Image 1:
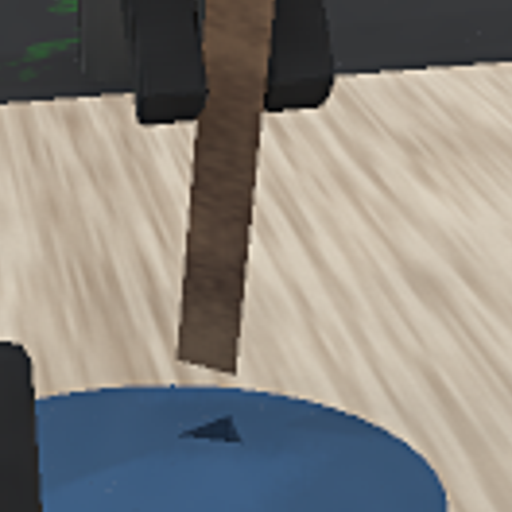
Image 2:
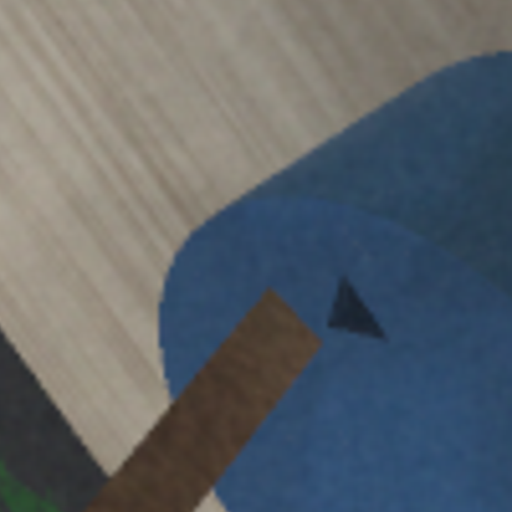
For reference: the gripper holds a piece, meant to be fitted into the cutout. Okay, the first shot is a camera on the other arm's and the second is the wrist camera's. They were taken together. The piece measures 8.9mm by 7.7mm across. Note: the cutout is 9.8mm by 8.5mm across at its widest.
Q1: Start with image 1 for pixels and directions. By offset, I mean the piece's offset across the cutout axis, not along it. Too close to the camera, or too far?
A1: Too far.
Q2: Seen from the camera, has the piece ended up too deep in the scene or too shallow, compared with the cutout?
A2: Too deep
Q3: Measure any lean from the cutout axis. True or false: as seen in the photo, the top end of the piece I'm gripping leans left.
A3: False
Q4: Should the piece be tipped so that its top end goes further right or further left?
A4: left
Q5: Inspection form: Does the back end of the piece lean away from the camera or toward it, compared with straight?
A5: The back end leans 9° toward the camera.
